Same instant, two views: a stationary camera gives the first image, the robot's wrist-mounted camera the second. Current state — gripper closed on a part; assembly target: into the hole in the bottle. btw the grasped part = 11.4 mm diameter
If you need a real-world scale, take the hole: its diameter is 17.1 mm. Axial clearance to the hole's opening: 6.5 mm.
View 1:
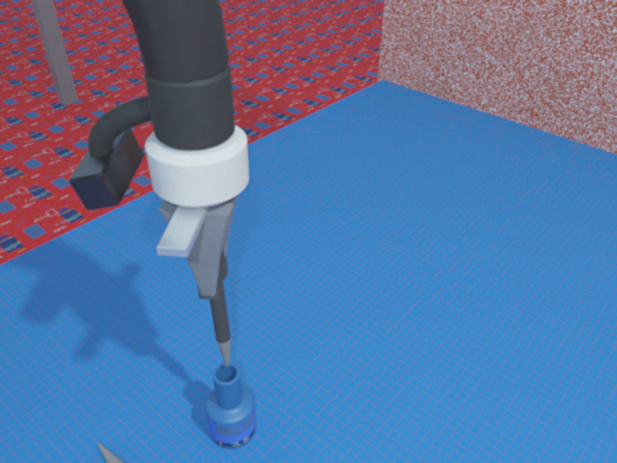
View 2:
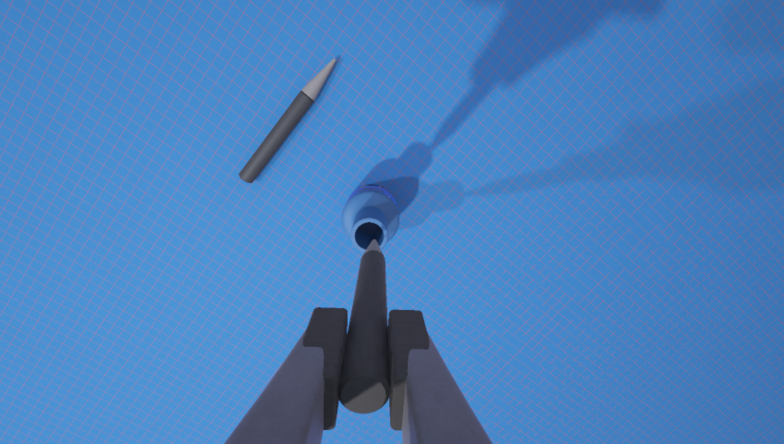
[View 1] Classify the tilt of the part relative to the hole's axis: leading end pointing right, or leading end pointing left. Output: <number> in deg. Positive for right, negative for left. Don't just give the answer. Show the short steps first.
Leading end at [227, 365]
50 mm back along its center line: [220, 322]
If it were straight, that would be at [222, 321]
The difference has a component of 1.2 px left
At about 1.37 px/mm, that's 1.2 / 1.37 = 0.9 mm
Its rear end leans asin(0.9 / 50) = 1° that way, so its leading end points right
Answer: 1
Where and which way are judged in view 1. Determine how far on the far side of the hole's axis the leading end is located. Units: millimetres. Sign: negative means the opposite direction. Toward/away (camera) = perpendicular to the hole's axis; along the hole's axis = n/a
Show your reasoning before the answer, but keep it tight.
View 1: leading end at [227, 365], hole at [226, 373]
View 2: leading end at [374, 241], hole at [369, 236]
Let g be the gap along the axis, d the offset away from view 1's camera, and s the offset to the right in view 1
s ≈ 1.6 mm
In view 1 it looks 6.2 mm out along the axis: 0.63 g + 0.78 d = 6.2
In view 2 it looks 3.0 mm across the axis (right is positive): 0.94 d + 0.34 s = 3.0
Solving: g = 6.6 mm, d = 2.6 mm
Answer: 2.6
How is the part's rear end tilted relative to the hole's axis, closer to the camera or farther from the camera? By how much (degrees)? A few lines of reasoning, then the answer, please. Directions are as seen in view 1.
If it were straight, the part would be seen about 40° from end-on
It's seen about 39° from end-on
Its rear end leans 40 - 39 = 1° closer to the camera, so its leading end points farther from the camera
Answer: 1° closer
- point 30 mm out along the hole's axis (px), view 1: [223, 348]
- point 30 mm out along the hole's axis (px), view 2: [367, 254]
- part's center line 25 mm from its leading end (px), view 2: [373, 256]
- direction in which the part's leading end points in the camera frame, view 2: [-0.03, -0.23, 0.97]
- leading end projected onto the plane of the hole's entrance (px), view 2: [374, 237]
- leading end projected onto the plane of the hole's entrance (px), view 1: [228, 370]
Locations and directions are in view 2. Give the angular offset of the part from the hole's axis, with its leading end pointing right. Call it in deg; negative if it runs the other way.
1
